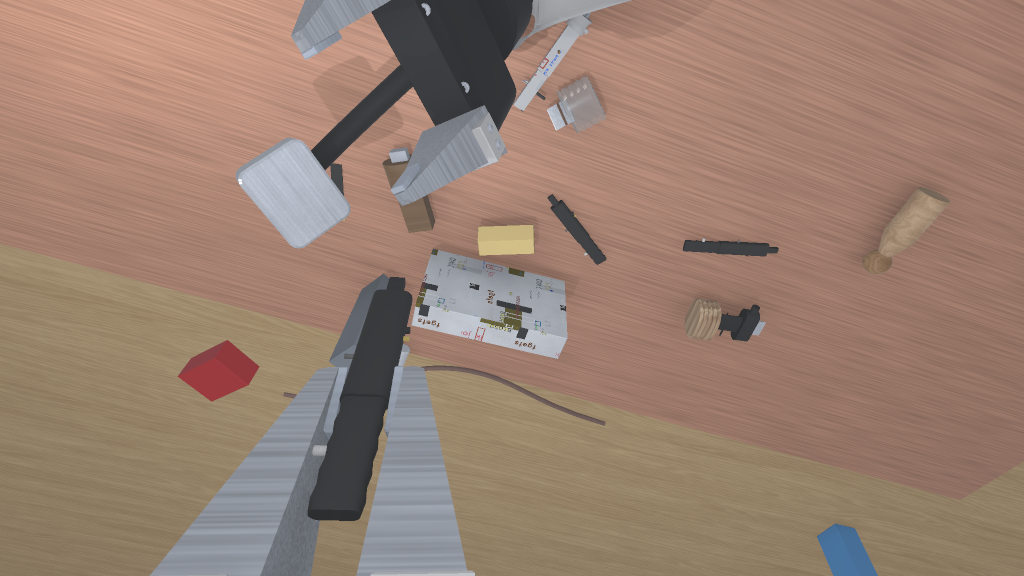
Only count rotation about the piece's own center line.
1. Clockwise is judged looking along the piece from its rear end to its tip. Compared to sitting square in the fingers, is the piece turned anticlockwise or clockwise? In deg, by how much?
4.0° clockwise
